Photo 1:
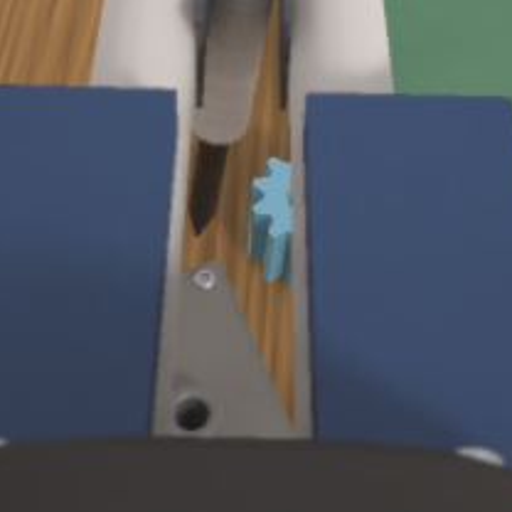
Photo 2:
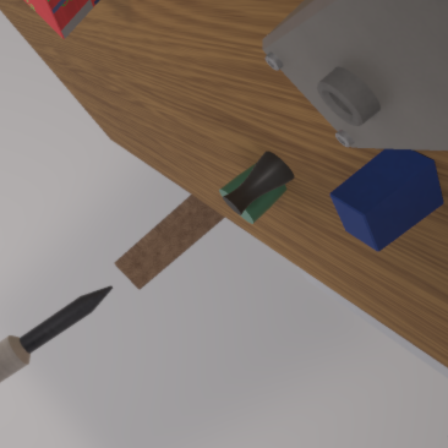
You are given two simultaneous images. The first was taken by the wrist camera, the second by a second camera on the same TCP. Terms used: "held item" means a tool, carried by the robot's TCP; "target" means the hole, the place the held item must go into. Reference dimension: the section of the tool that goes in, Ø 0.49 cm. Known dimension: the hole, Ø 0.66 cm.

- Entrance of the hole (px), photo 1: (191, 411)
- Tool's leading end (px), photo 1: (197, 235)
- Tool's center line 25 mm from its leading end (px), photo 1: (216, 134)
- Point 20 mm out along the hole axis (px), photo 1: (191, 354)
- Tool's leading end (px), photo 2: (112, 286)
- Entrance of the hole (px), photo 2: (337, 105)
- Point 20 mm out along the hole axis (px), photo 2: (245, 181)
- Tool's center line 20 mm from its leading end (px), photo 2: (43, 332)
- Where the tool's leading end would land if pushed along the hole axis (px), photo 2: (333, 100)
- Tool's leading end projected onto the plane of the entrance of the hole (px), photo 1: (198, 409)
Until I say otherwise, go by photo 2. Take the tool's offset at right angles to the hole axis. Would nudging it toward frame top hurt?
Yes
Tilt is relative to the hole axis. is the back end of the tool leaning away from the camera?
no
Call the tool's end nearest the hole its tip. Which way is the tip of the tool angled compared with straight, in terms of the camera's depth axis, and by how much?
Away from the camera, 3°
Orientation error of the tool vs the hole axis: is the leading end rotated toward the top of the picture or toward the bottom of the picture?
Down
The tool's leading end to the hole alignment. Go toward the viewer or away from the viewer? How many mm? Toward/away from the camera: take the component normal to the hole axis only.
0.3 mm away
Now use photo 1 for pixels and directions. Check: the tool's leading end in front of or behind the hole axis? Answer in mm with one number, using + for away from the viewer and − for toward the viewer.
0.3
